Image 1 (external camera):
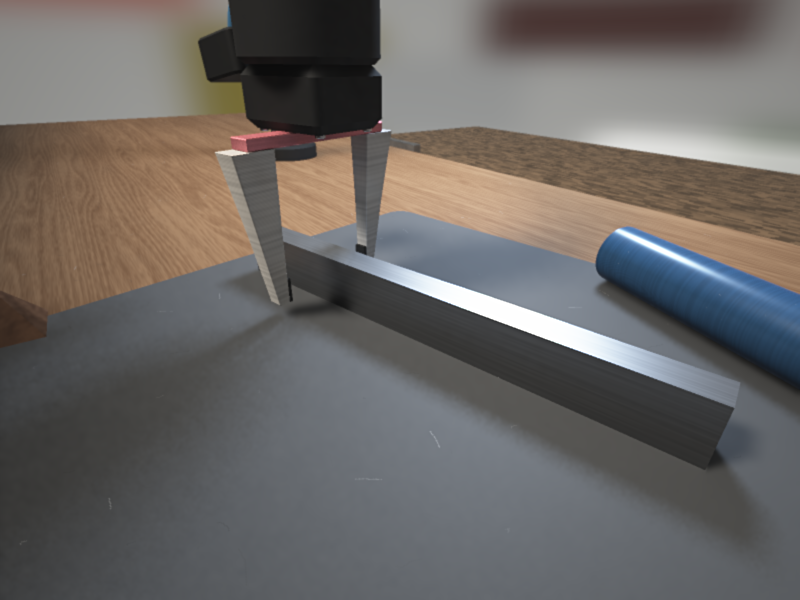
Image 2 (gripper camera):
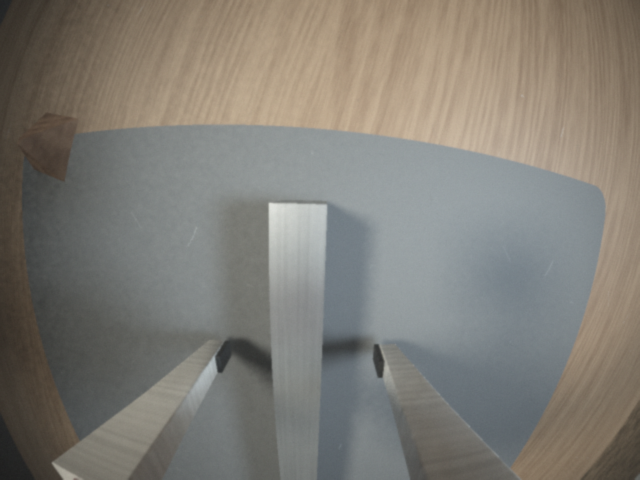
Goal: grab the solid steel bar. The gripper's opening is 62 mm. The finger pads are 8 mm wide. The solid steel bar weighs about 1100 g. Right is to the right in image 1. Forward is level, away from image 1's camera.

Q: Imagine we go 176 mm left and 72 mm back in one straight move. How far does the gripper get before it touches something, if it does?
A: About 25 mm
